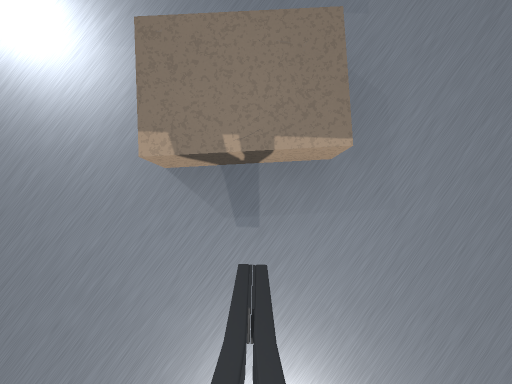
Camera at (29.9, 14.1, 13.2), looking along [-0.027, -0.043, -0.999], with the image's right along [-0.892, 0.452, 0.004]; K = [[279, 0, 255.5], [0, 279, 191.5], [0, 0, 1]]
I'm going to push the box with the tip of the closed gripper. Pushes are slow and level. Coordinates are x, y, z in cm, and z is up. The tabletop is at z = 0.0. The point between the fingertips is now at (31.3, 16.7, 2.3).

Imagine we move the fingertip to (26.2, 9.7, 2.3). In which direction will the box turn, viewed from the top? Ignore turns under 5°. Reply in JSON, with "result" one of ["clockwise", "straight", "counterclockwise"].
{"result": "counterclockwise"}

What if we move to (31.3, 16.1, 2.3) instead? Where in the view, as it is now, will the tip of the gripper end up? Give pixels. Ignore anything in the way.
(246, 269)
